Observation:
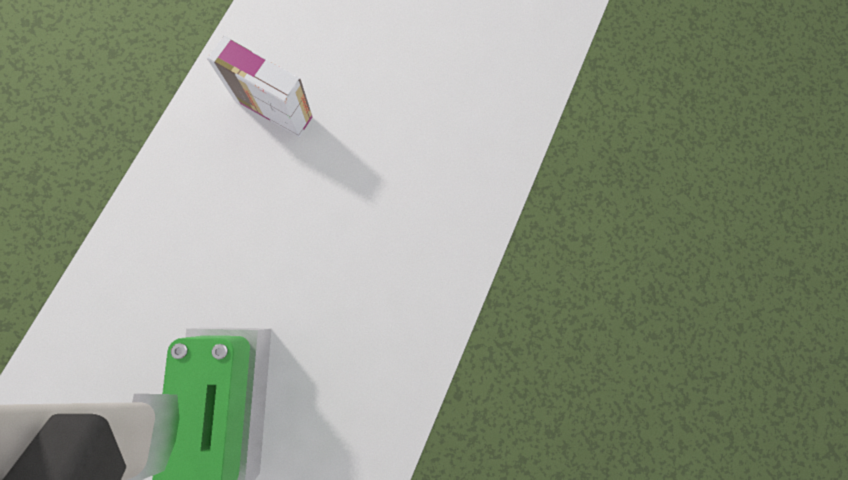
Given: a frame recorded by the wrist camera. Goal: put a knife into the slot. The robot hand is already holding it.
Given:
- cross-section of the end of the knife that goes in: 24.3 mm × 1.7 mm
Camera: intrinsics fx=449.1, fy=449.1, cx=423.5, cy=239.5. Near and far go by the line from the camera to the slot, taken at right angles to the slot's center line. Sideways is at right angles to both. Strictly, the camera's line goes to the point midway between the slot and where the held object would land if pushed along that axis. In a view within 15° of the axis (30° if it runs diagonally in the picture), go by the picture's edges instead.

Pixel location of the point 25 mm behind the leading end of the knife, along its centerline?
[148, 435]

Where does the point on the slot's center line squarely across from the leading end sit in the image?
[184, 431]

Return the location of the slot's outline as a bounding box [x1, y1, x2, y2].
[200, 384, 216, 451]

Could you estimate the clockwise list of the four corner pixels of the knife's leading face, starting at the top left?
[177, 418], [179, 418], [175, 442], [172, 442]

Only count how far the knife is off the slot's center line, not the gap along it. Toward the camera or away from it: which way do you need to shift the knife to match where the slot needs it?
Toward

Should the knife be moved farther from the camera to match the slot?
No

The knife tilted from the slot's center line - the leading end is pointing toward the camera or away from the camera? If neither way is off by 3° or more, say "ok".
away

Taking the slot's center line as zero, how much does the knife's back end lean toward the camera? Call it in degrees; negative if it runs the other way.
8.3

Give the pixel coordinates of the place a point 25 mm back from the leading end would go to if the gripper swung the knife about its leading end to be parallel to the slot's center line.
[140, 450]

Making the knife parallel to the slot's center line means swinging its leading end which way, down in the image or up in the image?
up

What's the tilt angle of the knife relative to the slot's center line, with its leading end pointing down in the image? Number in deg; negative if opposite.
6.2

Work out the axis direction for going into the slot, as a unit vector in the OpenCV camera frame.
[-0.10, 0.17, 0.98]

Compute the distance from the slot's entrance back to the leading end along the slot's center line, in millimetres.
23.8

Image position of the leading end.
[176, 430]

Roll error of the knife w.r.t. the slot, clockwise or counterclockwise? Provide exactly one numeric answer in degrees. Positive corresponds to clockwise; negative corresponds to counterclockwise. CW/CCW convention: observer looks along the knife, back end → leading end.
0.0

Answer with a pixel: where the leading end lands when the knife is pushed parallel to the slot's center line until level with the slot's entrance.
[201, 416]
